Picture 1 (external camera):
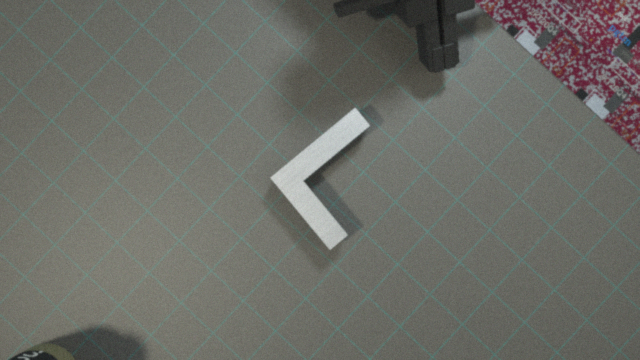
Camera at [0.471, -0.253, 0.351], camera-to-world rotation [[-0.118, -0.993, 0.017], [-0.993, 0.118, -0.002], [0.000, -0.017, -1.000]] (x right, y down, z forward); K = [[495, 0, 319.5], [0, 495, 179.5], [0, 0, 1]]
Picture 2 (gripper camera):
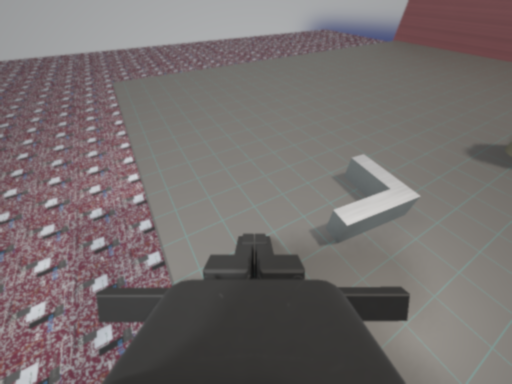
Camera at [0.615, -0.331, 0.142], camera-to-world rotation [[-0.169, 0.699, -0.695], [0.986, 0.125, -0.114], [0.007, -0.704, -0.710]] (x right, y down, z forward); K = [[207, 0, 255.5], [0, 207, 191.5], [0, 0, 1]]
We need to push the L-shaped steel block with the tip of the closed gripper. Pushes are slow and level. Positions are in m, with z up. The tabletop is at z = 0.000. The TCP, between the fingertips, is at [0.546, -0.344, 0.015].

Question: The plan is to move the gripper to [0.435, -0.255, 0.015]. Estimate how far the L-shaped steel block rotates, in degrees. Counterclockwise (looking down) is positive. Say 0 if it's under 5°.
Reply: -30

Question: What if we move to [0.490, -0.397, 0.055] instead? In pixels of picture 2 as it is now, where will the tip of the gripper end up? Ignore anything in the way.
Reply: [197, 145]

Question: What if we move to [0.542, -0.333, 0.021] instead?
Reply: [271, 243]
